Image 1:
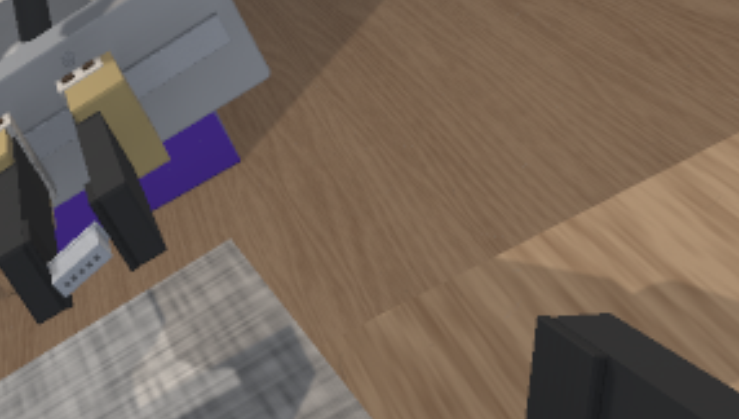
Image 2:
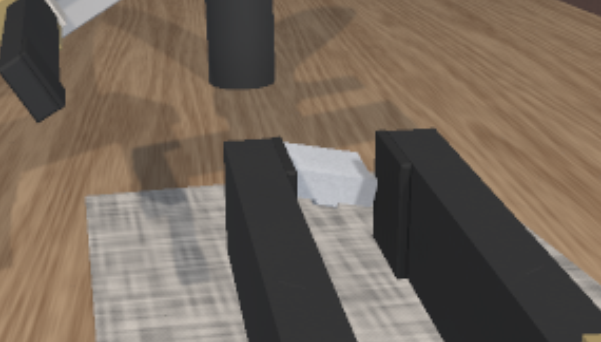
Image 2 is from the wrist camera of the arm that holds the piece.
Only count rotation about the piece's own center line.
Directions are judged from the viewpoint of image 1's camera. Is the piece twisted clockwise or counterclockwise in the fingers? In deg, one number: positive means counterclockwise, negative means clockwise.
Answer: +12
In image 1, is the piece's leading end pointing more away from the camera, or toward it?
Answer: Toward
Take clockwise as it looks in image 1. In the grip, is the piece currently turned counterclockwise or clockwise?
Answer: Counterclockwise
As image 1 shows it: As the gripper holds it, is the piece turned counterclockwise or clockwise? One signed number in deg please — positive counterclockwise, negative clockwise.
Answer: +12
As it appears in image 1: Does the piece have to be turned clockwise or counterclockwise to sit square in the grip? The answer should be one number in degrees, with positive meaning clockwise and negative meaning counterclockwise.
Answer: +12
